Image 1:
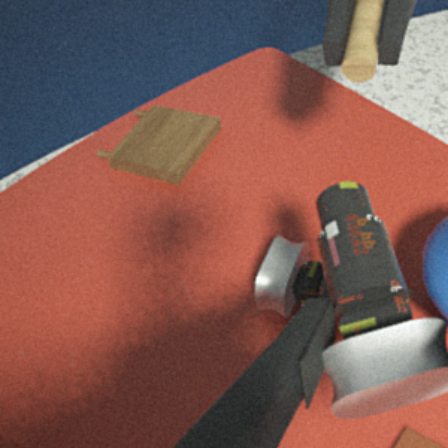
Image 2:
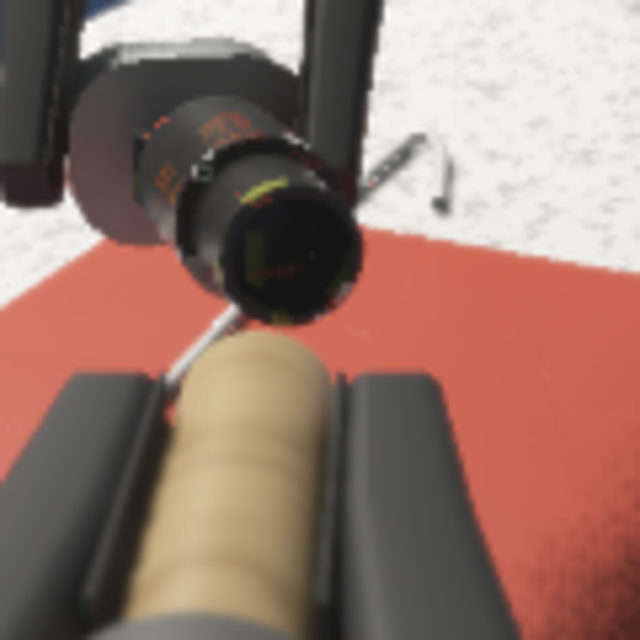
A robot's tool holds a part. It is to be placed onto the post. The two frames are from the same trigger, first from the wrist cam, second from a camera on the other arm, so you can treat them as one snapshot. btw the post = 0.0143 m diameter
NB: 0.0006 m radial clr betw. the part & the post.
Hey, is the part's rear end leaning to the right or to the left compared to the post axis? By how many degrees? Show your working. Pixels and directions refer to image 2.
Leading end at (293, 257)
50 mm back along its center line: (203, 161)
If it were straight, that would be at (309, 154)
The difference has a component of 102.8 px to the left
At about 6.72 px/mm, that's 102.8 / 6.72 = 15.3 mm
Its rear end leans asin(15.3 / 50) = 18° that way, so its leading end points to the right
Answer: left, 18°
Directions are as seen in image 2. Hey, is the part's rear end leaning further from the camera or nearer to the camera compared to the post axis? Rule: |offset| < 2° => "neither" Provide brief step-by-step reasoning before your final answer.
Leading end at (293, 257)
50 mm back along its center line: (203, 161)
If it were straight, that would be at (309, 154)
The difference has a component of 19.6 px further from the camera
At about 6.5 px/mm, that's 19.6 / 6.5 = 3.0 mm
Its rear end leans asin(3.0 / 50) = 3° that way, so its leading end points nearer to the camera
Answer: further
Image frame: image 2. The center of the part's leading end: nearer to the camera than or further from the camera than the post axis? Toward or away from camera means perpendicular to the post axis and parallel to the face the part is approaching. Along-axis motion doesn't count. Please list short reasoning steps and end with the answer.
Image 2: leading end at (293, 257), post at (259, 405)
Image 1: leading end at (341, 199), post at (358, 69)
Let g be the gap along the axis, d the offset away from image 2's camera, and s the offset to the right in image 2
s ≈ 1.0 mm
In image 2 it looks 18.6 mm out along the axis: 0.39 g - 0.92 d + 0.01 s = 18.6
In image 1 it looks 44.3 mm out along the axis: 0.63 g + 0.72 d + 0.29 s = 44.3
Solving: g = 62.6 mm, d = 6.3 mm
Answer: further
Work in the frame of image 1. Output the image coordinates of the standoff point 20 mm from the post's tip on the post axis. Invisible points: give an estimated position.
(353, 101)
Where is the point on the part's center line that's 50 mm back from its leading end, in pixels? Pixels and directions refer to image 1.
(378, 329)
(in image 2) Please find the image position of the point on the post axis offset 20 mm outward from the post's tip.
(272, 329)
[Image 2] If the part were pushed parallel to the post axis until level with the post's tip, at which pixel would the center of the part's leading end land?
(261, 467)
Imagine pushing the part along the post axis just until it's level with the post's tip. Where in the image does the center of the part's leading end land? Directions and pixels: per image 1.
(359, 81)
